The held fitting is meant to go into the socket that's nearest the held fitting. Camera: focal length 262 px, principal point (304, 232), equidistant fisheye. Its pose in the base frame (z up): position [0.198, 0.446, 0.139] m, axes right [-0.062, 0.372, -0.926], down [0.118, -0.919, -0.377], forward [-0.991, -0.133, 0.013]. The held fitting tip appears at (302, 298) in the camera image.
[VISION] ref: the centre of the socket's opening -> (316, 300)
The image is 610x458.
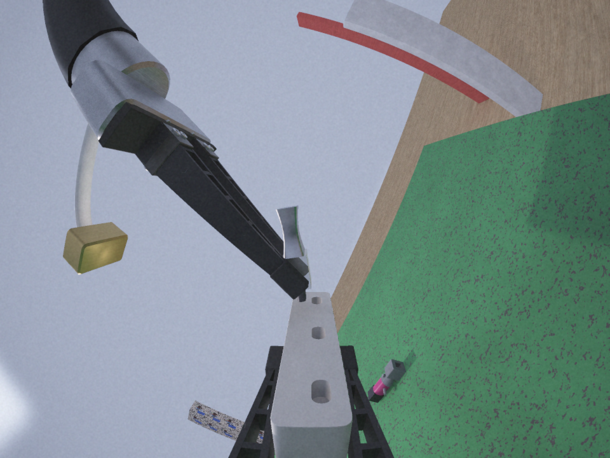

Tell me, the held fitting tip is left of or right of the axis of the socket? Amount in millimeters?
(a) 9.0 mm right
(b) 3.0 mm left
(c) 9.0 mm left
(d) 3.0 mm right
c
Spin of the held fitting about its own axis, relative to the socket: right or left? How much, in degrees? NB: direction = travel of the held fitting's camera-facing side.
0°
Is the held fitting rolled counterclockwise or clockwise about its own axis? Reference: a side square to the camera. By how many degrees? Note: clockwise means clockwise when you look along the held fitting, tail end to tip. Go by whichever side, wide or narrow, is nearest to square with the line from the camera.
Clockwise, 5°
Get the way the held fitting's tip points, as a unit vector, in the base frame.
[-0.02, -0.86, -0.51]
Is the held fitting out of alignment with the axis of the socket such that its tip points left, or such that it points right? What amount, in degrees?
Right, 8°
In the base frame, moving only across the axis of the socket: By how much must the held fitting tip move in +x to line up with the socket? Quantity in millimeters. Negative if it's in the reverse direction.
-10.0
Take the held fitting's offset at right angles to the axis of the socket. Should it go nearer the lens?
No
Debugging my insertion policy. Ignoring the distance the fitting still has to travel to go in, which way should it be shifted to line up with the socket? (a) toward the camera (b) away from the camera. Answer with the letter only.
b
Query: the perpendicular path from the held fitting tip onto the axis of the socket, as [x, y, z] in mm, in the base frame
[-10.0, 3.3, -7.9]
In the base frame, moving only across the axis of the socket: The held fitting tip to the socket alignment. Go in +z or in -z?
-z
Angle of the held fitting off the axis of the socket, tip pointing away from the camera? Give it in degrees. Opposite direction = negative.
1
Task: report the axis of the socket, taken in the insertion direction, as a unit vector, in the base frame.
[0.00, -0.92, -0.38]
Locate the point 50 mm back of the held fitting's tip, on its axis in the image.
(288, 215)
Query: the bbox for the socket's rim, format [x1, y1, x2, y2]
[311, 296, 322, 304]
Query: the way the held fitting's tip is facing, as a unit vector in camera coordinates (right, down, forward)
[0.15, 0.98, 0.13]
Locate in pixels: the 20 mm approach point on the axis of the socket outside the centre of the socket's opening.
(316, 270)
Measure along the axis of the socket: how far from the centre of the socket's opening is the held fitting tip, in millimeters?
5.0 mm
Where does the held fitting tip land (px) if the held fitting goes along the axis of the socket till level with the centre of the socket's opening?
(302, 306)
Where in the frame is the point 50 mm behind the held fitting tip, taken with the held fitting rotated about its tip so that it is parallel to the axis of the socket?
(301, 214)
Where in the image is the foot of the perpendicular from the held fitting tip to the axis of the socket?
(316, 293)
